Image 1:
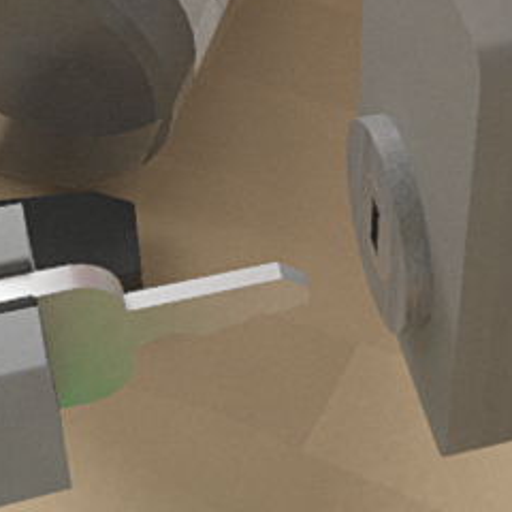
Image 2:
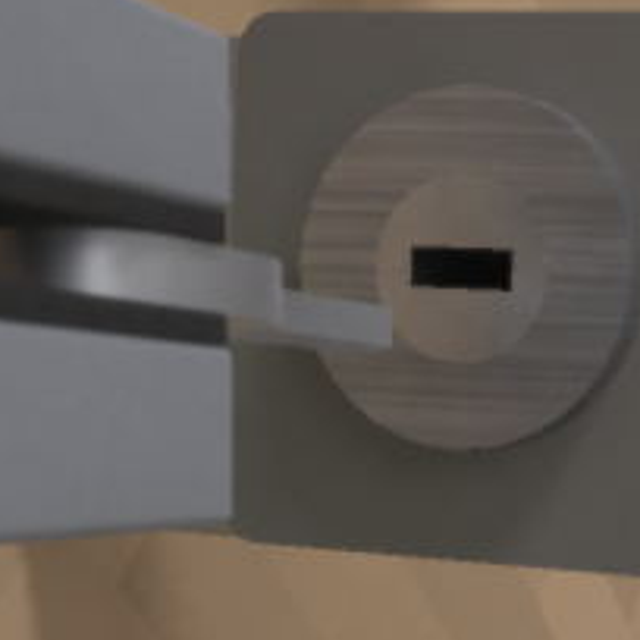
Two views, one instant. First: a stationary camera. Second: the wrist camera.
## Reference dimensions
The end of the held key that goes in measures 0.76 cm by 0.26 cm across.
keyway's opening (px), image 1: (375, 226)
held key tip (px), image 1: (306, 286)
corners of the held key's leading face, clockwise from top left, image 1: (303, 272), (308, 288), (309, 301), (305, 285)
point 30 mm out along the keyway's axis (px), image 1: (128, 276)
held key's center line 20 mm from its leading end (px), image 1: (138, 322)
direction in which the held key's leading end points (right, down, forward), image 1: [0.97, -0.18, 0.18]
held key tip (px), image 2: (366, 333)
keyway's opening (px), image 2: (461, 268)
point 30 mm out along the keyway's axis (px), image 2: (241, 236)
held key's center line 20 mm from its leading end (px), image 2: (188, 306)
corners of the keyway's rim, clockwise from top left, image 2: (411, 245), (513, 249), (511, 291), (410, 286)
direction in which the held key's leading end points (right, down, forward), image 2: [0.37, -0.01, 0.93]
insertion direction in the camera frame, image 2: [0.31, -0.06, 0.95]
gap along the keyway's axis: 9.8 mm
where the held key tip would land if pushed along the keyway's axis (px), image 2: (429, 337)
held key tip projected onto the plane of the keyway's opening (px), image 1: (386, 270)

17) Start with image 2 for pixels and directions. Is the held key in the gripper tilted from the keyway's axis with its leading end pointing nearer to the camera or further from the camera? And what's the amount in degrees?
4° nearer

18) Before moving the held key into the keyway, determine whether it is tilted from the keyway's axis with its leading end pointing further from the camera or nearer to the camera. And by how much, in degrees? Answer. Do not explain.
4° nearer

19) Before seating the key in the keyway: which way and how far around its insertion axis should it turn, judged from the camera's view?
clockwise 5°

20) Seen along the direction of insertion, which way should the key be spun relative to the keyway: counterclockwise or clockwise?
It should be spun clockwise.

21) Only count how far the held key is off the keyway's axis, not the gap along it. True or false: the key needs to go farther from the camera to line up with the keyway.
False

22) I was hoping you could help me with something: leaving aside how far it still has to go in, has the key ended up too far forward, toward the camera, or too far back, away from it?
back

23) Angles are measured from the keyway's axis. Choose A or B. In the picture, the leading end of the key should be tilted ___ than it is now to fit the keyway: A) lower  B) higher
B

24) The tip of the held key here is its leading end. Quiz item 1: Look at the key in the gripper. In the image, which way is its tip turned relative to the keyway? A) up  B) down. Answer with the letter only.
B

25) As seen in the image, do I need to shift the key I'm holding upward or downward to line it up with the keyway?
upward
